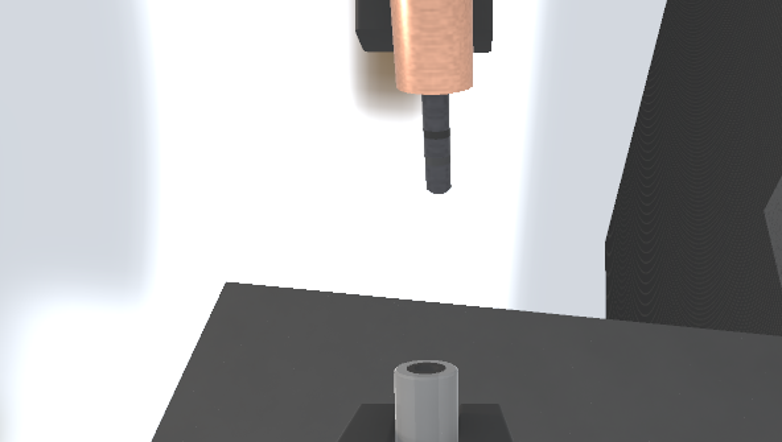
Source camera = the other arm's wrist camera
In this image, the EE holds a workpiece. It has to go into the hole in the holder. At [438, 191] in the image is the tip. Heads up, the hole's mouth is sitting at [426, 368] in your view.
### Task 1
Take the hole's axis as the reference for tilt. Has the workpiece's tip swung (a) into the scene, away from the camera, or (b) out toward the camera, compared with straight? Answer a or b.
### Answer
a

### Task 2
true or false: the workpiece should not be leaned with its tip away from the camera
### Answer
true

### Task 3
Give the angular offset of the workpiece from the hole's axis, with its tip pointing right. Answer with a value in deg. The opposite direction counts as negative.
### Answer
2

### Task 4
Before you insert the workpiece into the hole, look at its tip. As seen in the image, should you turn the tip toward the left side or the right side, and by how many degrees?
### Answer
The left side, 2 degrees

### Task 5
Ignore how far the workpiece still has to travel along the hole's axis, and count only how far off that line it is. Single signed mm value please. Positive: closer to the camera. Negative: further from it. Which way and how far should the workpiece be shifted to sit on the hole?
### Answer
-11

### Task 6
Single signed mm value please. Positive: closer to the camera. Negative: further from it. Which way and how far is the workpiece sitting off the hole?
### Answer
11
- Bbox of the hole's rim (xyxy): [414, 364, 438, 371]
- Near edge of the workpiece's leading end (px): [439, 194]
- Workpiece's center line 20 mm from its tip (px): [432, 33]
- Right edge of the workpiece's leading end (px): [447, 190]
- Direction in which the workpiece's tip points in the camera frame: [0.01, 0.84, 0.54]
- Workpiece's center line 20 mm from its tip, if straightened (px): [437, 35]
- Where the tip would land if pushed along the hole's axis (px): [440, 390]
